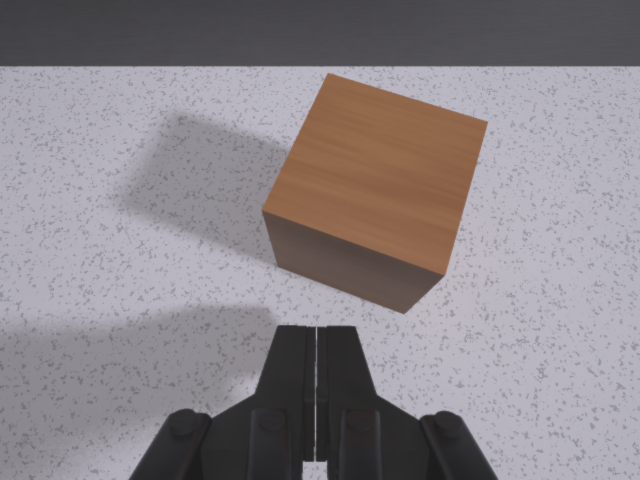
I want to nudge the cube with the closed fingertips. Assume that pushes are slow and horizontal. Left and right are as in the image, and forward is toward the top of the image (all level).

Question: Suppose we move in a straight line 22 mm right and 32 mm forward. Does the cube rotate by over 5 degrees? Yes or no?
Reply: Yes
